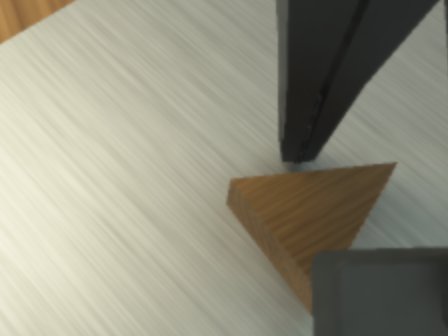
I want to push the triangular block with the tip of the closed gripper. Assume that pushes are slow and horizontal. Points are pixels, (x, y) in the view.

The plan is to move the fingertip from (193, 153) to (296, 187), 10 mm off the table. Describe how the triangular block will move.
It slides along with almost no turn.
